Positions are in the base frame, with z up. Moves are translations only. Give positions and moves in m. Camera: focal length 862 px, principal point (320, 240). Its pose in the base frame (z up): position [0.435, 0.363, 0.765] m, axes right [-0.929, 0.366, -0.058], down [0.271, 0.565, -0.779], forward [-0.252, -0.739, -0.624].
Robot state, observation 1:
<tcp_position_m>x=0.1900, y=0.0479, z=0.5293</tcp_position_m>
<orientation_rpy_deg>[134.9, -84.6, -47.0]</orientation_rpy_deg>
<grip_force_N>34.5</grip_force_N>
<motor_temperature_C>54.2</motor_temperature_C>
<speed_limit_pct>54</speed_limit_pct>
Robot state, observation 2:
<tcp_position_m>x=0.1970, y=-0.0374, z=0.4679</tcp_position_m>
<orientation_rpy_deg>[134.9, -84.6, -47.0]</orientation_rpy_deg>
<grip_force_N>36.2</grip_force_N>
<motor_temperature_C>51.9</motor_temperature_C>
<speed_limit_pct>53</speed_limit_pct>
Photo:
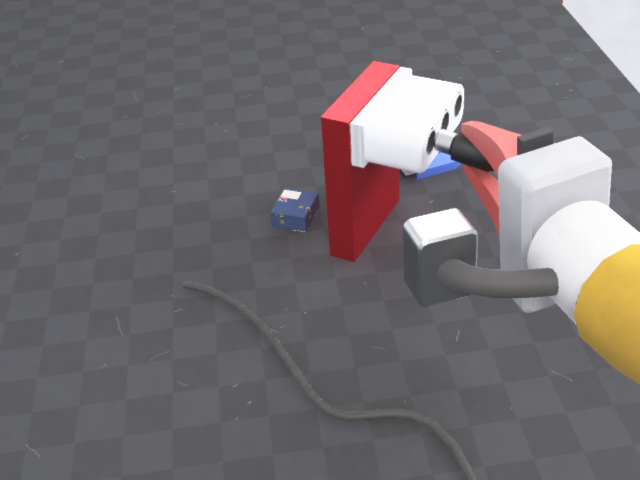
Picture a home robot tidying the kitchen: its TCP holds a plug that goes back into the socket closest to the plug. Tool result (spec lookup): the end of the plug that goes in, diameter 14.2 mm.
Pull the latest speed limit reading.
53%

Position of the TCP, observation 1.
x=0.1900, y=0.0479, z=0.5293

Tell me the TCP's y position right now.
-0.0374
